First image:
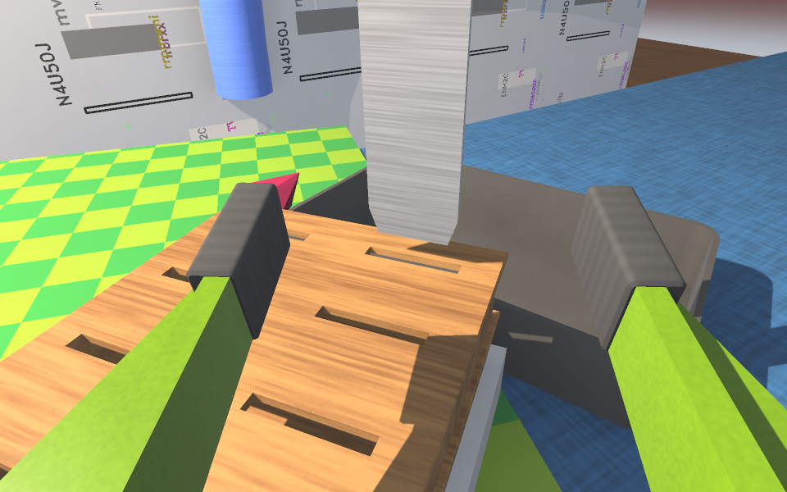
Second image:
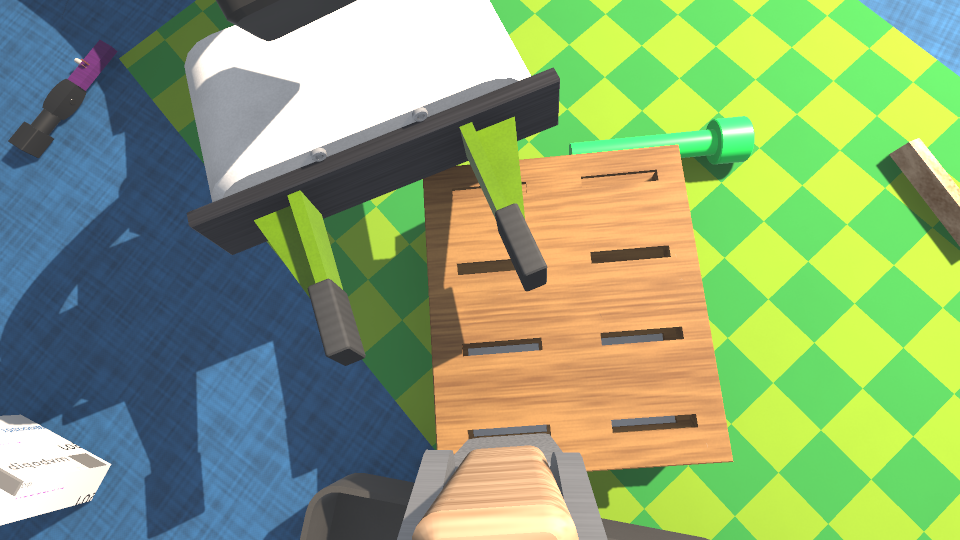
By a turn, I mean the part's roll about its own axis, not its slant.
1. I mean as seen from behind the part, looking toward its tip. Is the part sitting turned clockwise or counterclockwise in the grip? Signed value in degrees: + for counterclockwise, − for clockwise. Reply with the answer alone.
5
